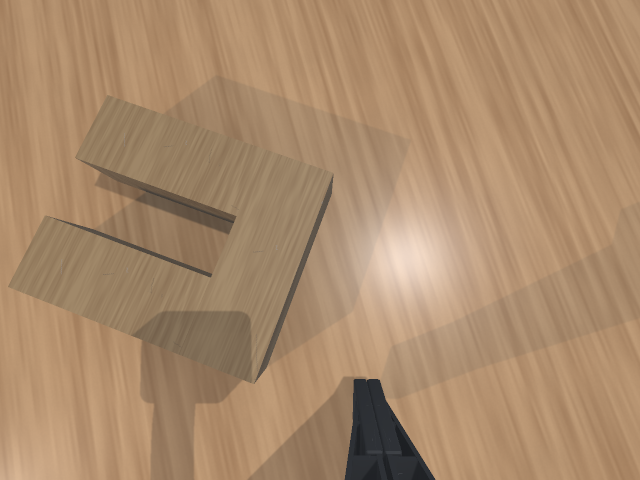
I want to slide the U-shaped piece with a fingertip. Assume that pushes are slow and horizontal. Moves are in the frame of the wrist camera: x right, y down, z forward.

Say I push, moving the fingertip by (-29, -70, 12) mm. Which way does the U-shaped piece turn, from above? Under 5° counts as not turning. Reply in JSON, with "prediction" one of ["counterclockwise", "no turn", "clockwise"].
{"prediction": "counterclockwise"}

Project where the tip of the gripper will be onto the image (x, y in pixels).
(297, 226)

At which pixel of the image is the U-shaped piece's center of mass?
(197, 238)

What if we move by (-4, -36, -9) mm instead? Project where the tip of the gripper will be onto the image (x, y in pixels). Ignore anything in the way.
(359, 314)

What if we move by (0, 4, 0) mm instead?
(366, 409)
